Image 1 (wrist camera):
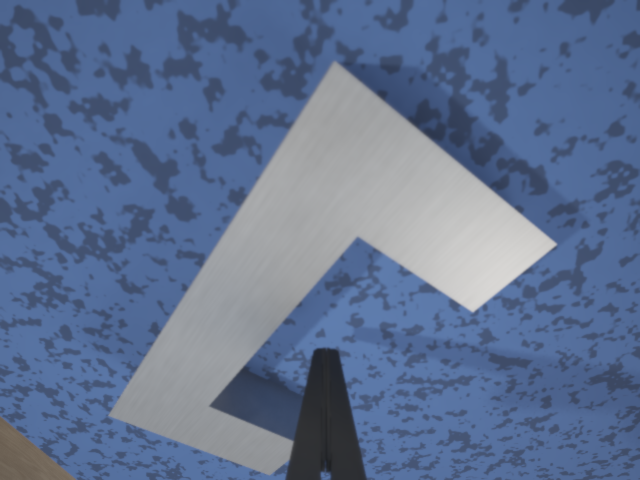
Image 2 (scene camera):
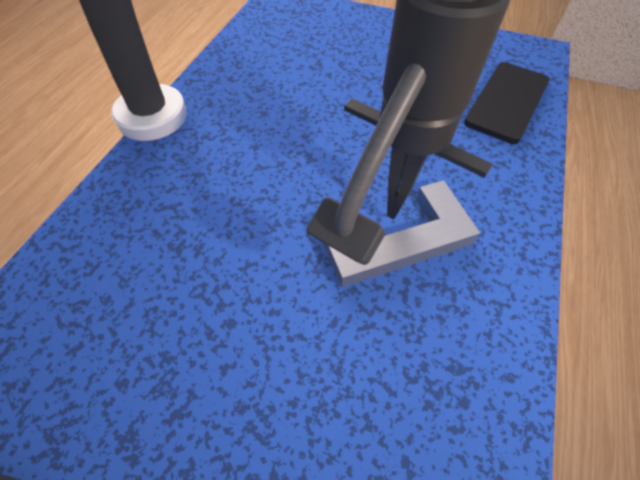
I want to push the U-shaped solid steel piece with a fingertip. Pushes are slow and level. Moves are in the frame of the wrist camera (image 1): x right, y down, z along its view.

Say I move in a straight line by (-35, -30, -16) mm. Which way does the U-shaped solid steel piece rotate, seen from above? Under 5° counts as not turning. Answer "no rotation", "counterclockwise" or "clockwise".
no rotation

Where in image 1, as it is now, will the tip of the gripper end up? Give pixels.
(215, 275)
